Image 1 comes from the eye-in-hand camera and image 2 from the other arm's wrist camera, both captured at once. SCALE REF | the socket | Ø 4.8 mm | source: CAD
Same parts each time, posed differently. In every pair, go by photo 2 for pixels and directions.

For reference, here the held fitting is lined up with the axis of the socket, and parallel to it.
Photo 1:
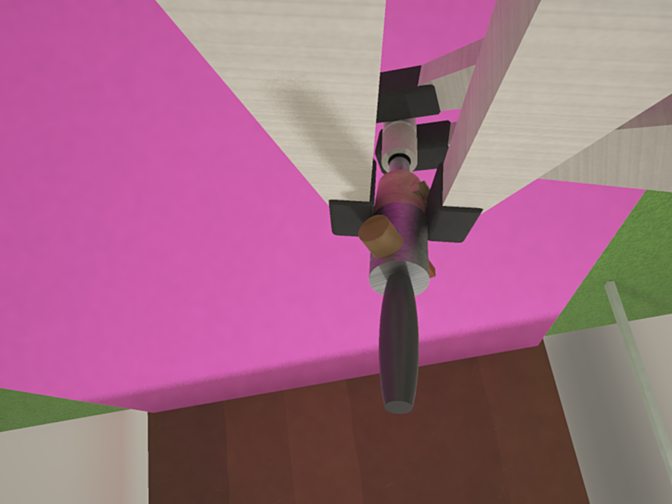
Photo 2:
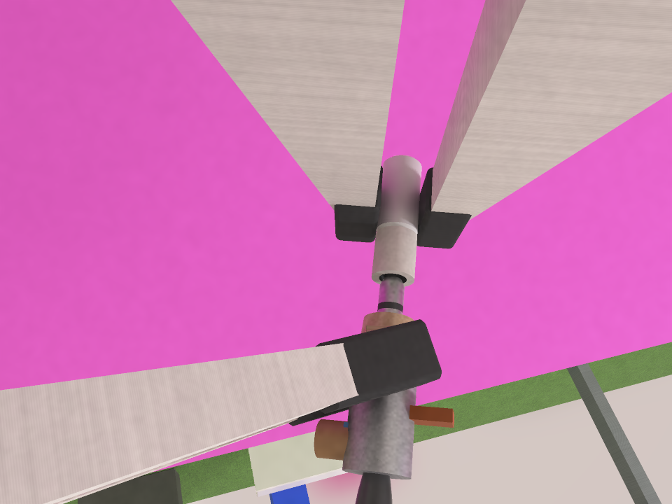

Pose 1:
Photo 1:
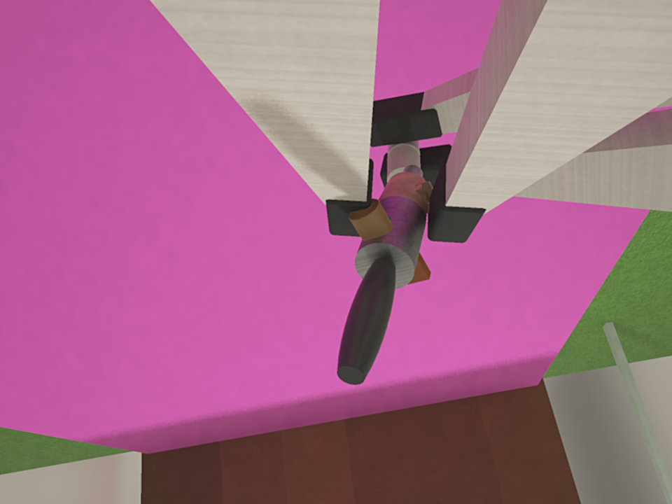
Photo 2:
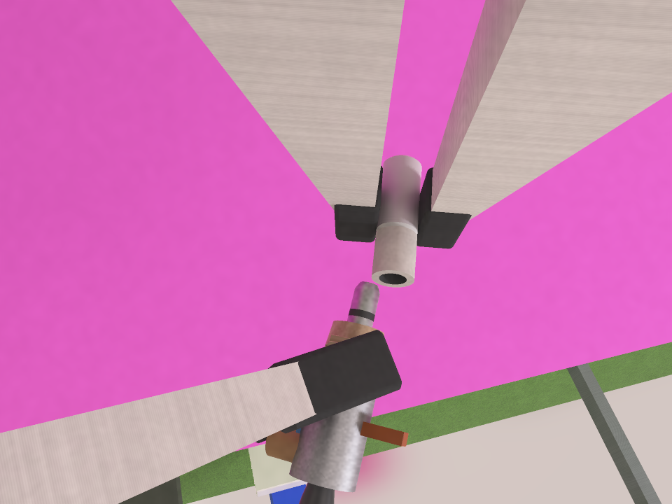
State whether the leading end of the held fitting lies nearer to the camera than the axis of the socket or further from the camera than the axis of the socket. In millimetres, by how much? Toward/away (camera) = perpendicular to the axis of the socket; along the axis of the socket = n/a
3.1 mm nearer

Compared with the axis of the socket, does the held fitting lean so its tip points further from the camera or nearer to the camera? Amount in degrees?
9° nearer
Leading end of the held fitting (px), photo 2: [369, 284]
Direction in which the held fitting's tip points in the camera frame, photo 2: [0.24, -0.93, 0.27]
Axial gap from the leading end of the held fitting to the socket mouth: 2.7 mm

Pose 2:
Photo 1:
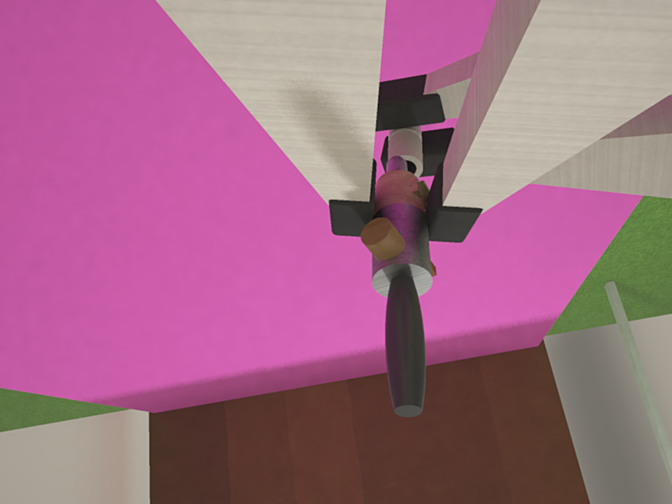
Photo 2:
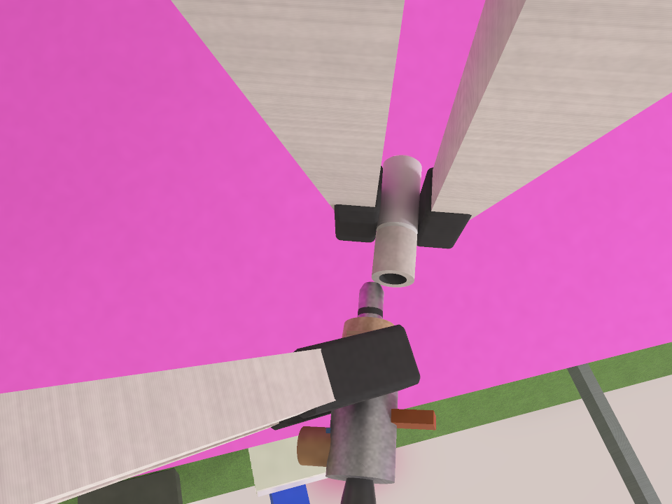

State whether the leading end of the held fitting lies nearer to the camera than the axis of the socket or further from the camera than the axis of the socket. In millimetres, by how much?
0.9 mm further

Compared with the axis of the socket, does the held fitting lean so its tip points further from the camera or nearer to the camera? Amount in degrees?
2° further
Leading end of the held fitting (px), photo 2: [372, 285]
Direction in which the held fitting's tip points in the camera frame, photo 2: [0.09, -0.89, 0.45]
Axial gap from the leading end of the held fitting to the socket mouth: 1.2 mm

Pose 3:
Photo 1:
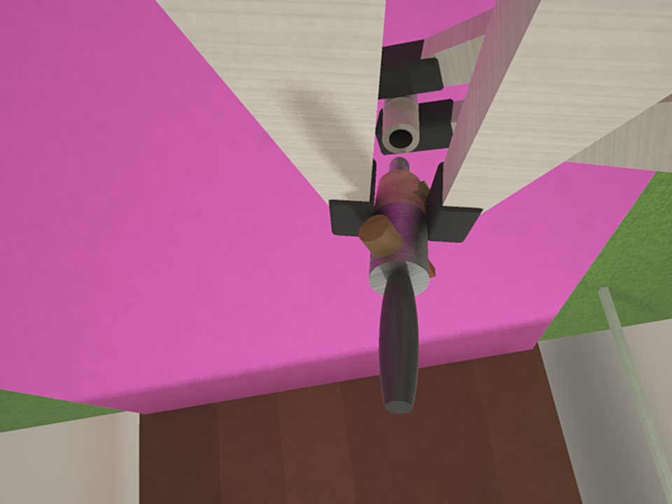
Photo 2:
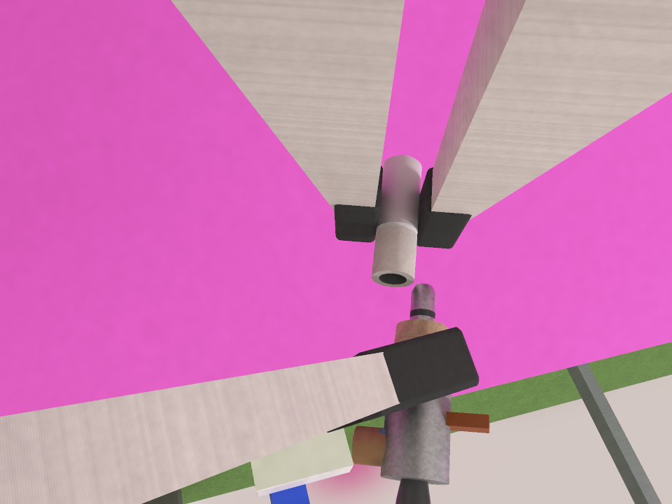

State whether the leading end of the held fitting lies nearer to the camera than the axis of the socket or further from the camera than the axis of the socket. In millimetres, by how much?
2.0 mm further

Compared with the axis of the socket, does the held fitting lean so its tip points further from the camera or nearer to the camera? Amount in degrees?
0°
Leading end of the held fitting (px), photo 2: [423, 286]
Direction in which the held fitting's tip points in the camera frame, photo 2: [0.11, -0.90, 0.42]
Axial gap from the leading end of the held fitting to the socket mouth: 0.2 mm

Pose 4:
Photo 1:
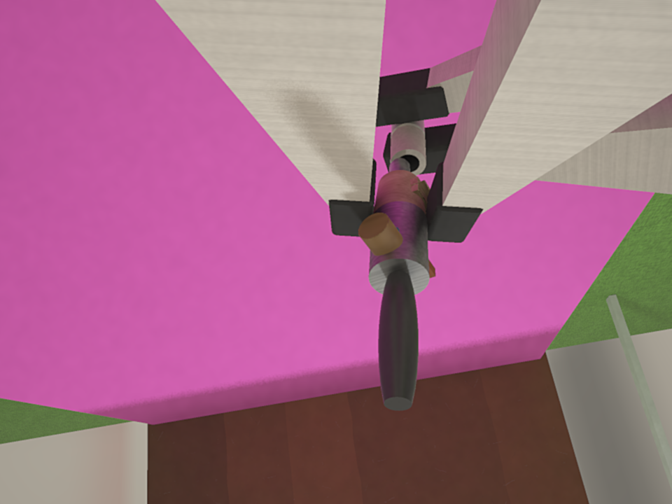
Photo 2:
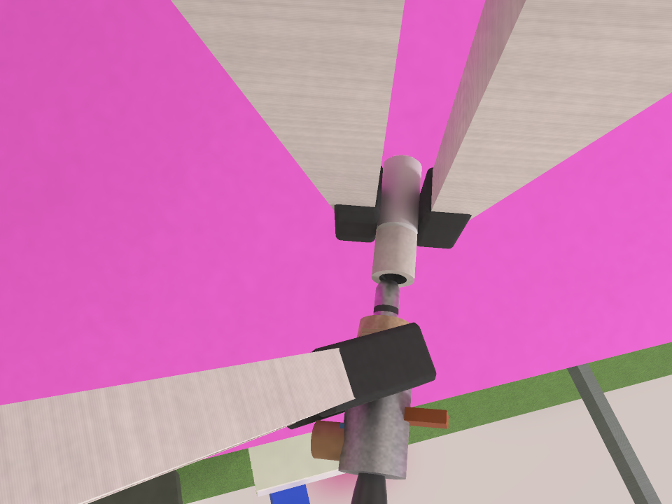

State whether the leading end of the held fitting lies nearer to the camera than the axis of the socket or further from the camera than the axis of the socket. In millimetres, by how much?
1.6 mm further

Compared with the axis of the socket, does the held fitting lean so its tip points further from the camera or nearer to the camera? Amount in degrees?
0°
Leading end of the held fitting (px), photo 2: [388, 283]
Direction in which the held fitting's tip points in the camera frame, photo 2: [0.12, -0.90, 0.43]
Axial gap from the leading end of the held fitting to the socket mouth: 0.2 mm
